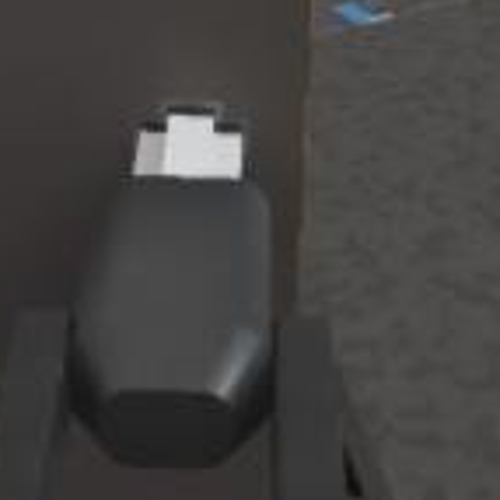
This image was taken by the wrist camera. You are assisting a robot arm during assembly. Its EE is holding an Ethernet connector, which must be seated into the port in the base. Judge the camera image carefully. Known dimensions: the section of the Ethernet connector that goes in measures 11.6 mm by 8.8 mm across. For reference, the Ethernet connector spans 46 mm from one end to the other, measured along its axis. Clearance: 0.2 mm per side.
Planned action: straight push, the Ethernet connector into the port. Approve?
Yes. It's lined up and straight, so push it straight in.

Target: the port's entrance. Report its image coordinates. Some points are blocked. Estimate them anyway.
(190, 149)

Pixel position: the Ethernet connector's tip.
(190, 156)

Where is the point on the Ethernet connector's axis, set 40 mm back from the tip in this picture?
(170, 386)

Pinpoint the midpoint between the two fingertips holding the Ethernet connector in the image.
(173, 348)

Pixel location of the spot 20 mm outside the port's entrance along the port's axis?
(182, 247)

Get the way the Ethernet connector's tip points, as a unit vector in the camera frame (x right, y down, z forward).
[0.02, -0.47, 0.88]

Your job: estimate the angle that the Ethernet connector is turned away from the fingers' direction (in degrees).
0°

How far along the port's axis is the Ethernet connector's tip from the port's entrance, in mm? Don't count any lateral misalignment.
2 mm

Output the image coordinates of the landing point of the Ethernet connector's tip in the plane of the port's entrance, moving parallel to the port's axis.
(191, 149)
